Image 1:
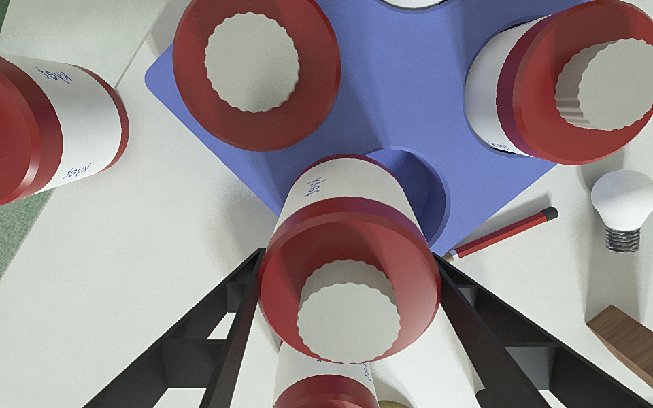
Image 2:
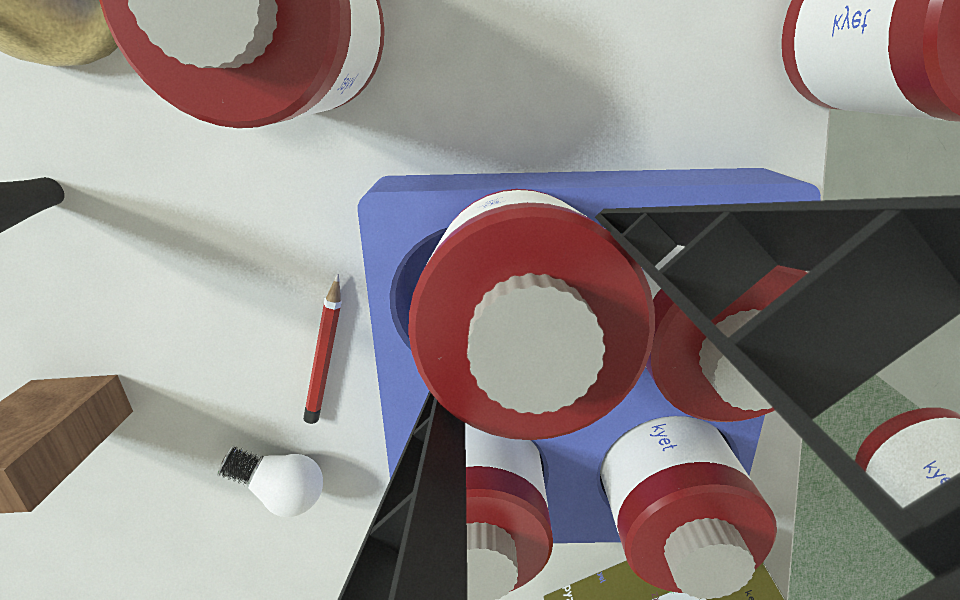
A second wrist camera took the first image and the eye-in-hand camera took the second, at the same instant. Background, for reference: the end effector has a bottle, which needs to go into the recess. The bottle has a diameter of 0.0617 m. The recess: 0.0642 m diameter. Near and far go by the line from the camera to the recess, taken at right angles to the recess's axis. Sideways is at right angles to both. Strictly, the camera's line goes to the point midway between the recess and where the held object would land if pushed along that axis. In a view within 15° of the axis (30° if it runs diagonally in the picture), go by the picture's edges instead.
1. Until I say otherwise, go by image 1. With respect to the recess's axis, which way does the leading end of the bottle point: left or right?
Right
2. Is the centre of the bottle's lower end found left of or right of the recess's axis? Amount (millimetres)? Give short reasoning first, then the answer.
Leading end at (345, 210), recess at (388, 209)
Gap along the axis ≈ 5.3 mm
Pushed straight in, it lands at (344, 207)
Its miss has a component of 37.7 px left
Scale that way ≈ 1.86 px/mm
Offset = 37.7 / 1.86 = 20.3 mm
So: 20.3 mm left
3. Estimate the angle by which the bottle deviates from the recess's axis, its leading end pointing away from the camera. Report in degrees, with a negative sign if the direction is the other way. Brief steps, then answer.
Leading end at (345, 210)
50 mm back along its center line: (347, 262)
If it were straight, that would be at (359, 249)
The difference has a component of 6.2 px away from the camera
At about 2.37 px/mm, that's 6.2 / 2.37 = 2.6 mm
Its rear end leans asin(2.6 / 50) = 3° that way, so its leading end points toward the camera
So: -3
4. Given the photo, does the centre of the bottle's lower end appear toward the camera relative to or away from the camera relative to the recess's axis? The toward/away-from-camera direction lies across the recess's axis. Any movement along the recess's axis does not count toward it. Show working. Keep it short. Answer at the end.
Image 1: leading end at (345, 210), recess at (388, 209)
Image 2: leading end at (516, 270), recess at (473, 305)
Let g be the gap along the axis, d the offset away from image 1's camera, and s the offset to the right in image 1
s ≈ -20.2 mm
In image 1 it looks -12.6 mm out along the axis: 0.37 g + 0.92 d + 0.13 s = -12.6
In image 2 it looks -13.7 mm out along the axis: 0.42 g - 0.17 d + 0.89 s = -13.7
Solving: g = 5.0 mm, d = -12.8 mm
So: Toward
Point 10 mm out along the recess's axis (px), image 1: (393, 214)
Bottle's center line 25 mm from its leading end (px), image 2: (520, 286)
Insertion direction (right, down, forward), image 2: [0.00, -0.41, 0.91]
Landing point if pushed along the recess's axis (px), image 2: (515, 265)
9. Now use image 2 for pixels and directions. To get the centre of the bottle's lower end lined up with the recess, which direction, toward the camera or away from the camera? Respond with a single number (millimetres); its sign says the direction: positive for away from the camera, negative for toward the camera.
+15.7
